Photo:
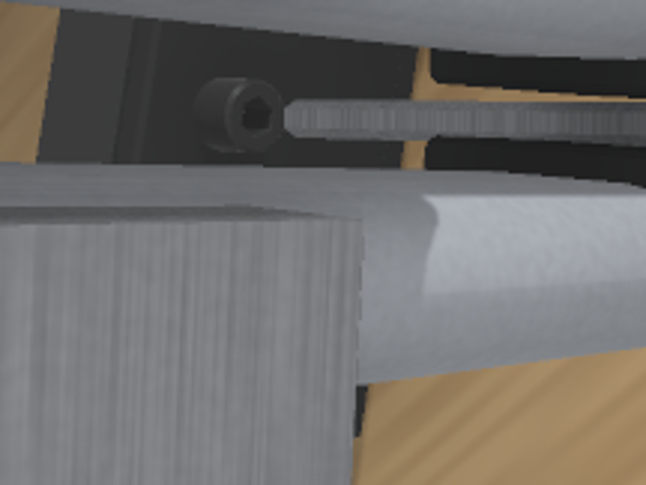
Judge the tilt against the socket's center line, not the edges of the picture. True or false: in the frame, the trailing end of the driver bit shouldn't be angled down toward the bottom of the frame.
False
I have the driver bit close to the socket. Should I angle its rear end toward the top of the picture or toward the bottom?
Bottom
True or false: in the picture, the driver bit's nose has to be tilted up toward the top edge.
True
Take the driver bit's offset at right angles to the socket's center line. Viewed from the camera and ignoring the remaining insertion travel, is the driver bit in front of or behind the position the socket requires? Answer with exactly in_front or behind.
in_front
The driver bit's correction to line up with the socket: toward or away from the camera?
Away
